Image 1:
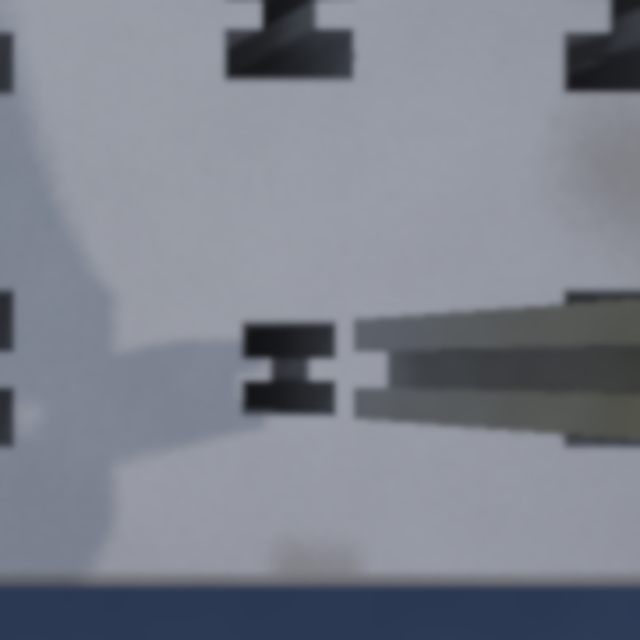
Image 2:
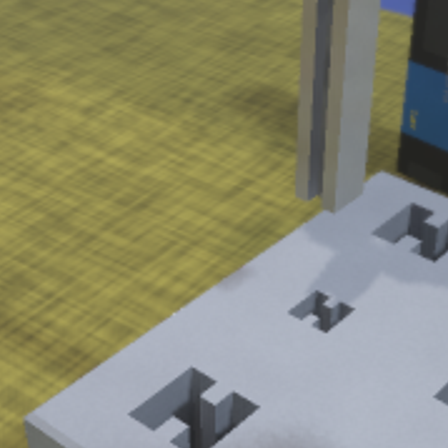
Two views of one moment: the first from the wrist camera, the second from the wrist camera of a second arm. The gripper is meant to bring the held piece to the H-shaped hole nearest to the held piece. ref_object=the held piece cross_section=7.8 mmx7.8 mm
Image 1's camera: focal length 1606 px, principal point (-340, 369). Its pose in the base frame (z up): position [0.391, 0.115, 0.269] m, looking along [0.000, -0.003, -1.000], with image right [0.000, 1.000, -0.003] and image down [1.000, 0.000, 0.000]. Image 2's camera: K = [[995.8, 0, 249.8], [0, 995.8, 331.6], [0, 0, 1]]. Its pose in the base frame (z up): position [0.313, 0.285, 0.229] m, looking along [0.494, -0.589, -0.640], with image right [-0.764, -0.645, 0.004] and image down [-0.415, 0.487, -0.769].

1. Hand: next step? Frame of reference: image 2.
It's lined up and straight, so guide it straight in.
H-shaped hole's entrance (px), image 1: (289, 369)
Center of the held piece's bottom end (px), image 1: (404, 369)
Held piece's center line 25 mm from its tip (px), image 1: (587, 369)
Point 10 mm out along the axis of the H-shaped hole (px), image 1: (334, 369)
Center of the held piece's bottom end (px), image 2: (329, 195)
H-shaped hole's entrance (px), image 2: (321, 311)
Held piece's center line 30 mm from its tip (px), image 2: (341, 12)
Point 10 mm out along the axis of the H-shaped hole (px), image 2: (324, 264)
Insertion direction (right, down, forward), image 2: [0.00, 0.77, 0.64]
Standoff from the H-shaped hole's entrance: 2.4 cm
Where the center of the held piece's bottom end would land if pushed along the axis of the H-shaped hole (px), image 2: (321, 310)
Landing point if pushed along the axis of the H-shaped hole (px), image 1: (287, 369)
